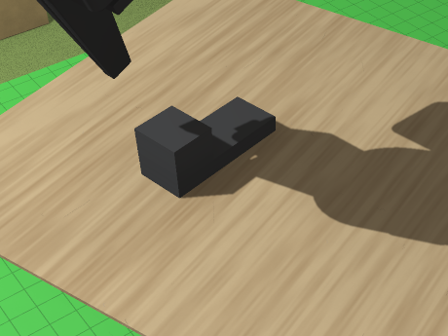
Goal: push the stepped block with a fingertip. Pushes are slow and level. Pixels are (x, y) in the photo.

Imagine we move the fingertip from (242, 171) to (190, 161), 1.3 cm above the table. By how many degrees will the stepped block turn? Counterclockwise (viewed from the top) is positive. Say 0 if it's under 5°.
-18
